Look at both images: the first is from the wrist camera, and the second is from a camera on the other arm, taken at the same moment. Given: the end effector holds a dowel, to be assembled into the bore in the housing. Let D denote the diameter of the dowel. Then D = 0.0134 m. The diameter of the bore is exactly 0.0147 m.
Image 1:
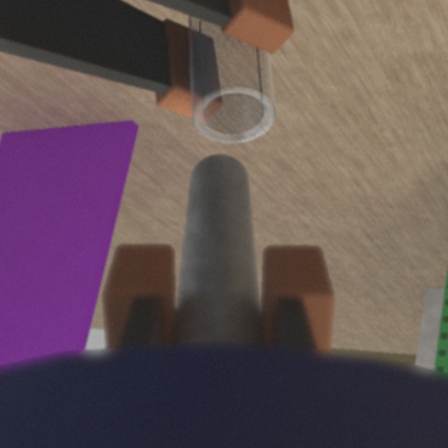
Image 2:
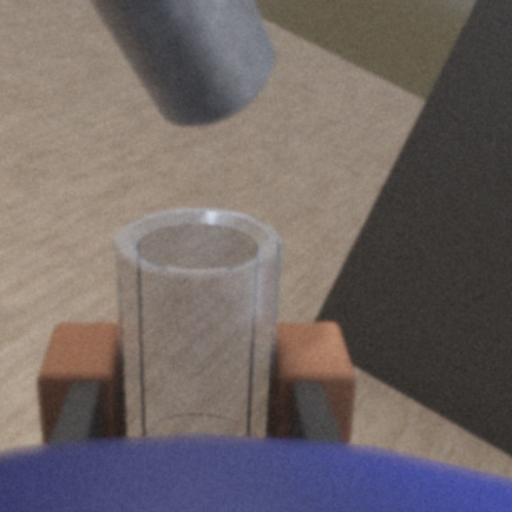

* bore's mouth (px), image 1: (233, 117)
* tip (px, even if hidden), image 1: (219, 181)
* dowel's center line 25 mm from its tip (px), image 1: (219, 223)
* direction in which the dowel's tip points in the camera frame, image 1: [0.02, -0.47, 0.88]
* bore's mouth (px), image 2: (197, 238)
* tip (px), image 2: (219, 86)
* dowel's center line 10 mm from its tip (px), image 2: (177, 7)
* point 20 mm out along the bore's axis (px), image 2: (198, 64)
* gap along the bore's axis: 18.6 mm
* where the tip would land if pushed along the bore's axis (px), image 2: (216, 251)
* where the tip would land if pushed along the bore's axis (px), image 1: (216, 117)
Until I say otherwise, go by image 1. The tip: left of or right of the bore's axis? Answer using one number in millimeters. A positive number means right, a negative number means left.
-4.2
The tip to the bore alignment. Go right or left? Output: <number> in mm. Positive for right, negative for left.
4.2
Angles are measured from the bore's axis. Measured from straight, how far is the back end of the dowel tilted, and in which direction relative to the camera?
34.1°, toward the camera
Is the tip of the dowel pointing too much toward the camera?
No
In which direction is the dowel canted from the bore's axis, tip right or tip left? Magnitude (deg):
right, 0.8 deg
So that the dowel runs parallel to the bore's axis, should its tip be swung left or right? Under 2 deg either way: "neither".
neither
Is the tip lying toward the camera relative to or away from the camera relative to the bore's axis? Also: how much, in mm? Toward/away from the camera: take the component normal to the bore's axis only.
toward, 0.5 mm
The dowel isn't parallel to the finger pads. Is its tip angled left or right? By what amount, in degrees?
0.0 deg
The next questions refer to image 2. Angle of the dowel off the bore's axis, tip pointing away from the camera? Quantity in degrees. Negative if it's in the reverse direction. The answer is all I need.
23.6
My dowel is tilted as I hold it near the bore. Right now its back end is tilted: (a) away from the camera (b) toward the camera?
b
